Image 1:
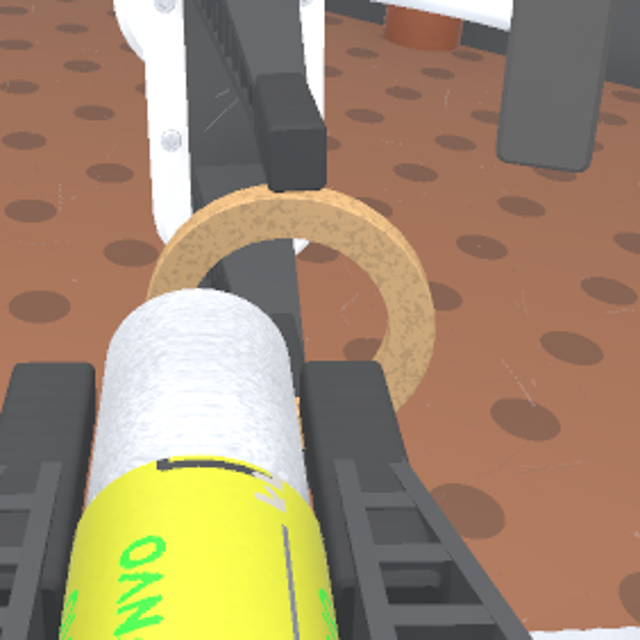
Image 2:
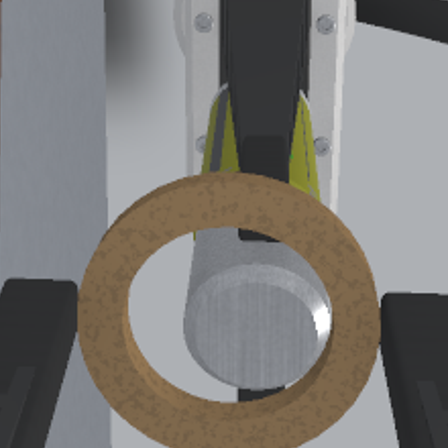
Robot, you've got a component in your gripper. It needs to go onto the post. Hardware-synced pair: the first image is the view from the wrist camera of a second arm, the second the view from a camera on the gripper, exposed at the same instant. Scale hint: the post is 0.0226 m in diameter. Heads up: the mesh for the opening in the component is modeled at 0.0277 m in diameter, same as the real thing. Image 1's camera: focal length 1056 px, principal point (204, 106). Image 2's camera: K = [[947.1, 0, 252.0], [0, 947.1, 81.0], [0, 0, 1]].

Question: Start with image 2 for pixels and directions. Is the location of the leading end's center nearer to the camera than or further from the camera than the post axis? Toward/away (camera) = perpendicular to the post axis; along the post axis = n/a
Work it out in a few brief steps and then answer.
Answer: Image 2: leading end at (229, 310), post at (256, 336)
Image 1: leading end at (287, 329), post at (197, 359)
Let g be the gap along the axis, d the offset away from image 2's camera, and s the offset to the right in image 2
s ≈ -3.9 mm
In image 2 it looks -3.2 mm out along the axis: 0.57 g + 0.82 d + 0.02 s = -3.2
In image 1 it looks 12.3 mm across the axis (right is positive): -1.0 d - 0.03 s = 12.3
Solving: g = 12.0 mm, d = -12.2 mm
So: nearer

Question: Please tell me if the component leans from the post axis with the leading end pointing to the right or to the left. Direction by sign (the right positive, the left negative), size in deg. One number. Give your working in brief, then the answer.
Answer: Leading end at (229, 310)
10 mm back along its center line: (224, 348)
If it were straight, that would be at (226, 355)
The difference has a component of 2.6 px to the left
At about 8.01 px/mm, that's 2.6 / 8.01 = 0.3 mm
Its tail end leans asin(0.3 / 10) = 2° that way, so its leading end points to the right
So: +2

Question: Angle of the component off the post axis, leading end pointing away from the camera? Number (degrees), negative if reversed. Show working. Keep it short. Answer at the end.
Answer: If it were straight, the component would be seen about 33° from end-on
It's seen about 27° from end-on
Its tail end leans 33 - 27 = 6° nearer to the camera, so its leading end points further from the camera
So: +6

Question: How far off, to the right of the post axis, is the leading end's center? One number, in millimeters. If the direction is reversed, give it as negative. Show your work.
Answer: Leading end at (229, 310), post at (256, 336)
Gap along the axis ≈ 12.2 mm
Pushed straight on, it lands at (232, 264)
Its miss has a component of 26.2 px to the left
Scale that way ≈ 6.7 px/mm
Offset = 26.2 / 6.7 = 3.9 mm
So: -3.9

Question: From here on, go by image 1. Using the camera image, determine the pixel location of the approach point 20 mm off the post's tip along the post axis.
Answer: (197, 278)

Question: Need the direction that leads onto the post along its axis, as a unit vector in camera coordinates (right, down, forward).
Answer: [0.01, 0.35, -0.94]

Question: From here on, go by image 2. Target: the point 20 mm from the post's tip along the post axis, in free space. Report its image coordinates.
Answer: (254, 425)

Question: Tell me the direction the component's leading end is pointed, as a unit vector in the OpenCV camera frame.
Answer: [0.04, -0.23, 0.97]

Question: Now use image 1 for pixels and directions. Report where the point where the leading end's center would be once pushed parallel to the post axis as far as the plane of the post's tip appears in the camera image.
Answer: (295, 383)
